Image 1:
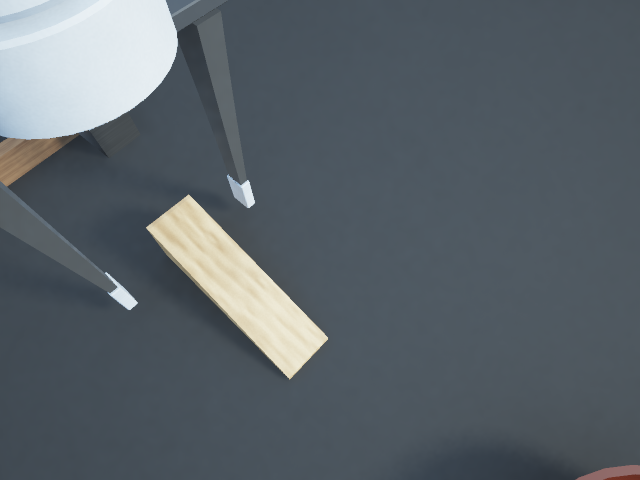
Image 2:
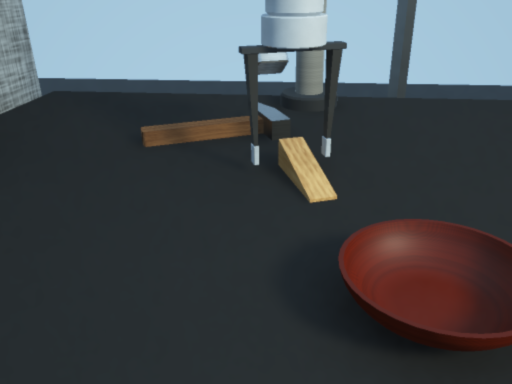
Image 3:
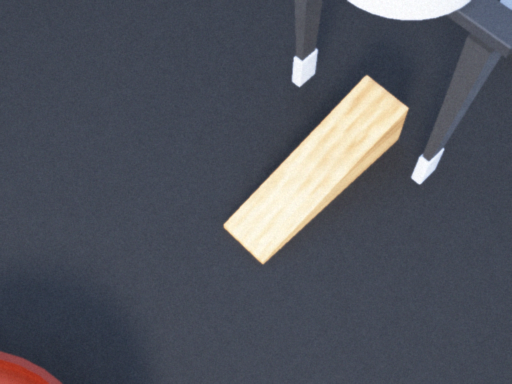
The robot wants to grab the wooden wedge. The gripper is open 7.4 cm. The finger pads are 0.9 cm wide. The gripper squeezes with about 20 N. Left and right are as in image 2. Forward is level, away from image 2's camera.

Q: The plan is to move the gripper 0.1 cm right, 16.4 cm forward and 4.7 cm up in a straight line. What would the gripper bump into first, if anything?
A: Nothing
